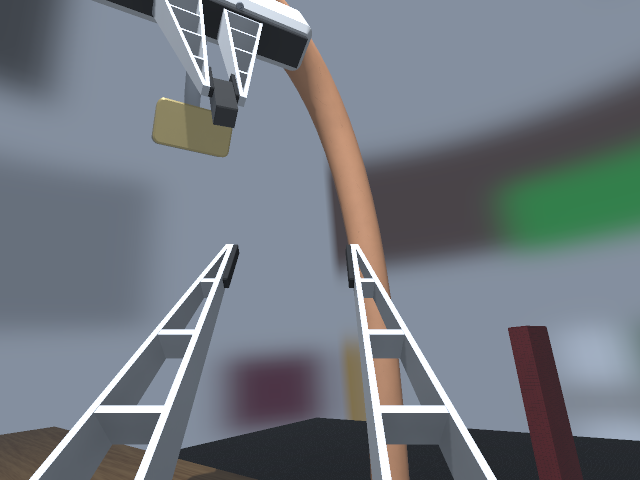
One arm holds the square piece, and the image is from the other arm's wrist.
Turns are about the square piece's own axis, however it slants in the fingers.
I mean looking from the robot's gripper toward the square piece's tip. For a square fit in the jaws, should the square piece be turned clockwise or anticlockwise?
anticlockwise

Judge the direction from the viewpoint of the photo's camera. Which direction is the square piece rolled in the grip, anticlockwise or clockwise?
anticlockwise
